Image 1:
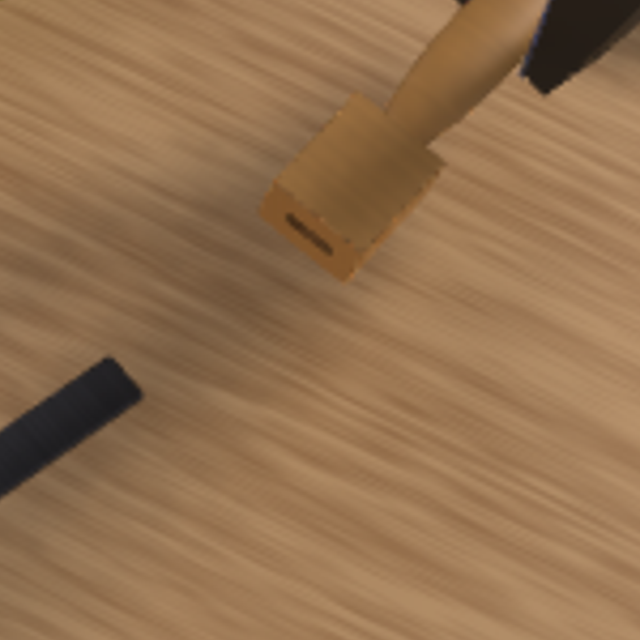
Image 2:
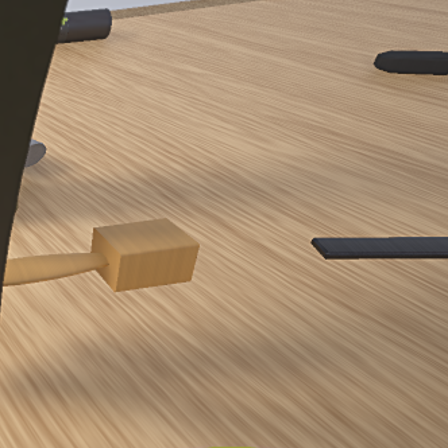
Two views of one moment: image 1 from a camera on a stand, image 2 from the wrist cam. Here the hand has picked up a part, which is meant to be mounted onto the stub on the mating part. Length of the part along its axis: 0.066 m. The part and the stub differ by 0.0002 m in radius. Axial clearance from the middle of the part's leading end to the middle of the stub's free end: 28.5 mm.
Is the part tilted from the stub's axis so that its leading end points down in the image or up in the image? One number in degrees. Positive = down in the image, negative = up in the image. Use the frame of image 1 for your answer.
11
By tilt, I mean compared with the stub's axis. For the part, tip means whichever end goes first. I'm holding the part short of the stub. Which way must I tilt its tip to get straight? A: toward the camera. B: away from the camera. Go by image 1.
B
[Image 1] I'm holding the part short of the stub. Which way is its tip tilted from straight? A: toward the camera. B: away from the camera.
A
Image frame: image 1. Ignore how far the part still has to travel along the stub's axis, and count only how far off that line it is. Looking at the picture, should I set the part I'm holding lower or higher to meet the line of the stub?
lower
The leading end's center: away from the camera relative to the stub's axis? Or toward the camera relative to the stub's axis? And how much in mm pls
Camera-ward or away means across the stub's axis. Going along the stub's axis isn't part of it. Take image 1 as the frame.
toward, 0.3 mm
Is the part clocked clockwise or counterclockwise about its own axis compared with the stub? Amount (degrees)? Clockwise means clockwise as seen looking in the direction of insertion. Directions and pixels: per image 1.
counterclockwise, 5 degrees
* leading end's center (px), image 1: (308, 234)
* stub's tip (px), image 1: (127, 376)
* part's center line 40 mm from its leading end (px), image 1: (511, 11)
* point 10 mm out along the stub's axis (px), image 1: (193, 330)
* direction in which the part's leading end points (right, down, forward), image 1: [-0.65, 0.72, -0.24]
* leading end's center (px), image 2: (178, 248)
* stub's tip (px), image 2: (317, 248)
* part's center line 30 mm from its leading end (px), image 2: (39, 268)
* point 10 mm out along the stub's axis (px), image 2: (267, 248)
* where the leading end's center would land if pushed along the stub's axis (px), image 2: (322, 248)
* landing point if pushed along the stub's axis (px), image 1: (121, 364)
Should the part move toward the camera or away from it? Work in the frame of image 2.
away
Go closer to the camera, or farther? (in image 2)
Farther.
